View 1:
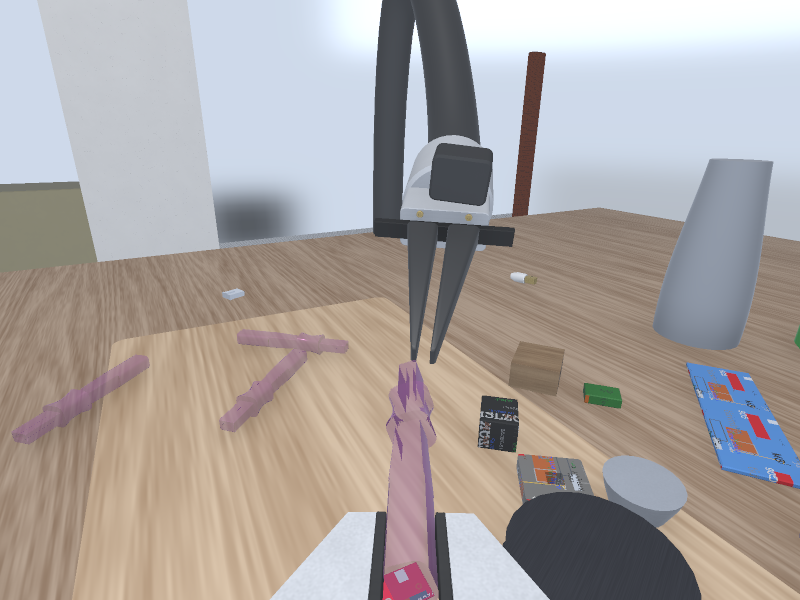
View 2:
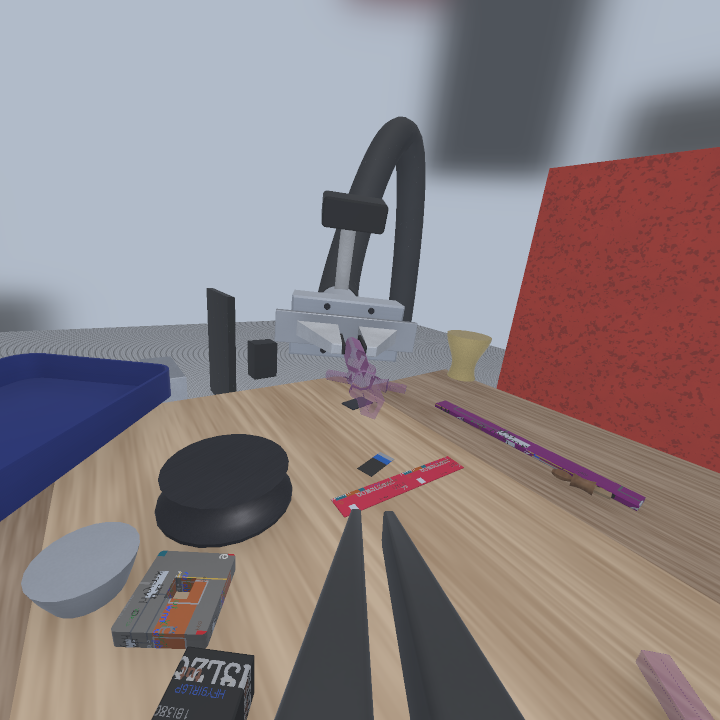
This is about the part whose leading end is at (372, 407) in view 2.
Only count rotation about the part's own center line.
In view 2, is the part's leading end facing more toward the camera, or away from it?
Toward
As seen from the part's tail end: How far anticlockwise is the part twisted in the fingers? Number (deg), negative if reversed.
19.0
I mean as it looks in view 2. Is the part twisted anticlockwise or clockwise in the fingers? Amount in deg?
19.0° clockwise
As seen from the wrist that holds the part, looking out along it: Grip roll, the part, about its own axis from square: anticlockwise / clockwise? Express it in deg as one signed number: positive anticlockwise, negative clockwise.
19.0
